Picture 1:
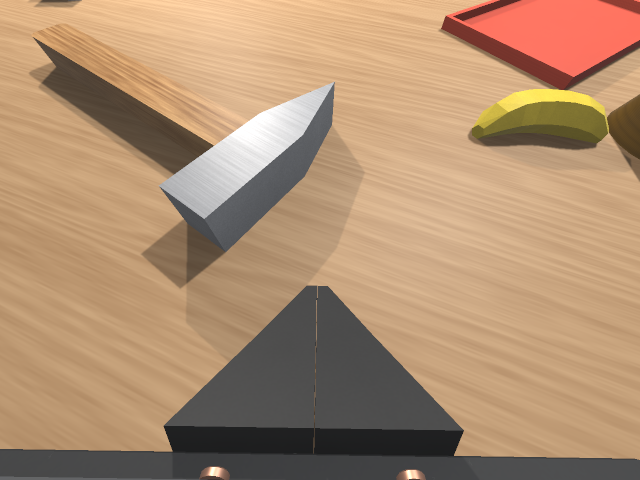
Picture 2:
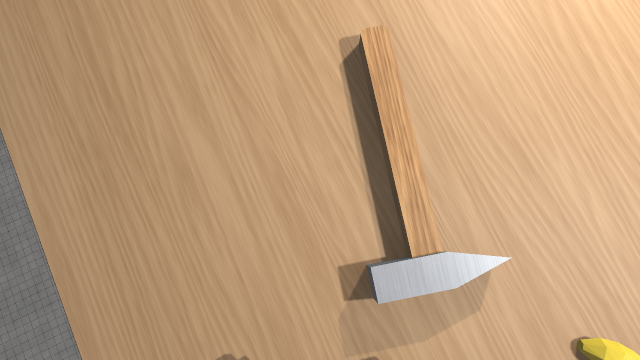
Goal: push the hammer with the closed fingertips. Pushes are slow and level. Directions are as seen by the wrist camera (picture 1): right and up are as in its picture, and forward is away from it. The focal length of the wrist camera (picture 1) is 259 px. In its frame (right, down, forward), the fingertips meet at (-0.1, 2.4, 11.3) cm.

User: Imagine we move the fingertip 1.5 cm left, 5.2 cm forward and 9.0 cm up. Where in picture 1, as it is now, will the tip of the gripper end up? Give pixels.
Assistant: (294, 137)

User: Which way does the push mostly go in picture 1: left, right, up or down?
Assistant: up

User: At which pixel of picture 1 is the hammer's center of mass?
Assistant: (244, 155)

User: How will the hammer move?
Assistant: It slides, and turns counterclockwise by about 15° (seen from above).
